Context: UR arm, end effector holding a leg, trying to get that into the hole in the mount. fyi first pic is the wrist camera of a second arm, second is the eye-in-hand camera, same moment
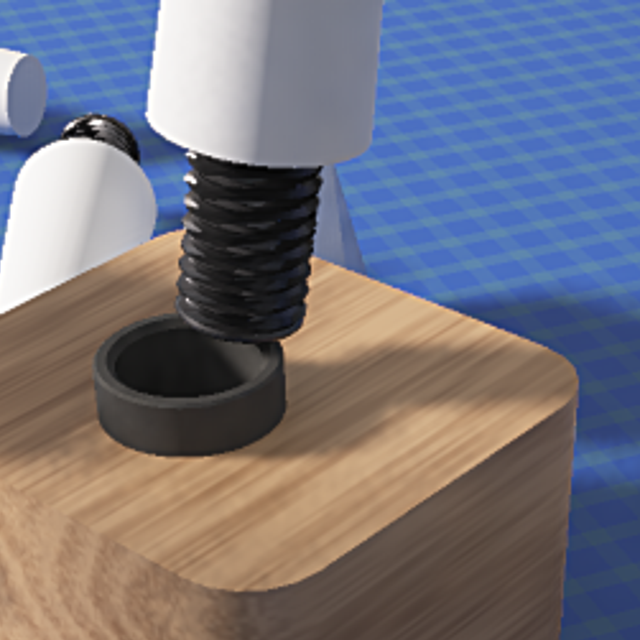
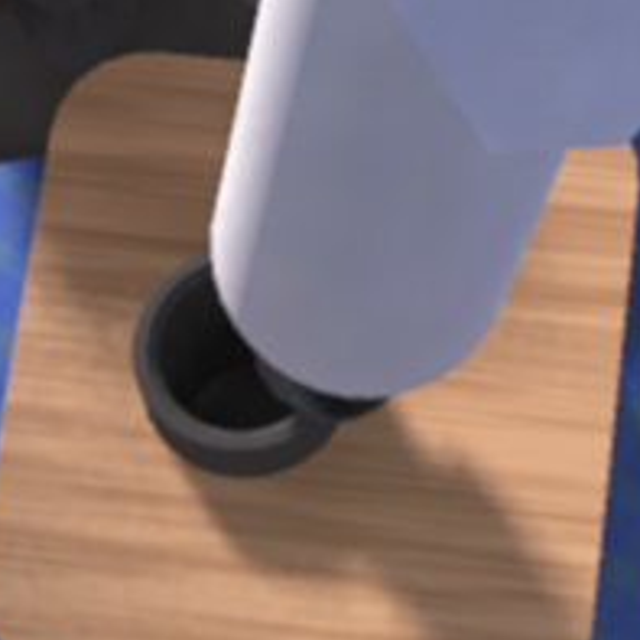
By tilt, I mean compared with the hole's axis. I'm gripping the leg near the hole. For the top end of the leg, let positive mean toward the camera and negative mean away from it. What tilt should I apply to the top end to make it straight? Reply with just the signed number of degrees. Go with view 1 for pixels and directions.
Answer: 3
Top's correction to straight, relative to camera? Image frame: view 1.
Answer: 3° toward the camera.
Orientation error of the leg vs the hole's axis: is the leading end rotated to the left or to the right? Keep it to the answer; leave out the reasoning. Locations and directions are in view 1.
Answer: left
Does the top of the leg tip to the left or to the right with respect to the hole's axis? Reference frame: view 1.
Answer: right
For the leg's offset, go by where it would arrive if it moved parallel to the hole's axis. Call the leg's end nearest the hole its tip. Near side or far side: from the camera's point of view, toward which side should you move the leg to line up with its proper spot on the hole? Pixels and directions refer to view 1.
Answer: Near side
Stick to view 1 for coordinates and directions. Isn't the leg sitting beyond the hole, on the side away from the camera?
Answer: Yes
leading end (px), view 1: (239,316)
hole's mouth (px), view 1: (188,355)
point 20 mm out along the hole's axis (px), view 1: (175,195)
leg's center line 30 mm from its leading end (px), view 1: (266,67)
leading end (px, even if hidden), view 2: (331,348)
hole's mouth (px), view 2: (241,346)
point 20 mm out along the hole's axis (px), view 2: (224,245)
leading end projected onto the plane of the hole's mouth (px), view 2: (331,353)
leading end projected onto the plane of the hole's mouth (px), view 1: (240,325)
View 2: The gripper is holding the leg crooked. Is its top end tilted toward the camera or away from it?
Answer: toward
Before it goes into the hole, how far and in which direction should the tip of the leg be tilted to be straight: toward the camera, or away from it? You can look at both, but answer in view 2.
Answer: 6° toward the camera
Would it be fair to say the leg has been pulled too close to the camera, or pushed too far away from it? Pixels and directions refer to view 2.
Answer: pulled
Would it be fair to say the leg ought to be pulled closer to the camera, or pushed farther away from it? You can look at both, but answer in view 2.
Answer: pushed
